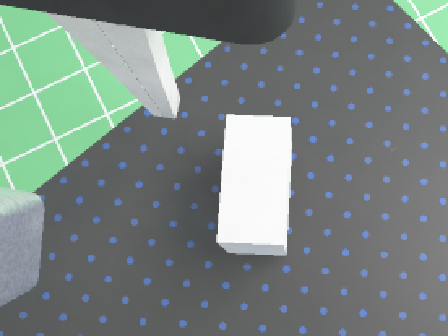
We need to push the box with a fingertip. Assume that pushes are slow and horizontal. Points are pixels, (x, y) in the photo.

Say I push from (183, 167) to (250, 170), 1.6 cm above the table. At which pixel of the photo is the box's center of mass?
(258, 189)

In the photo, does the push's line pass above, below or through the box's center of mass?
Above it

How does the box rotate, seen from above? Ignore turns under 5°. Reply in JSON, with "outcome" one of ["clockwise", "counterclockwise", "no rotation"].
{"outcome": "clockwise"}
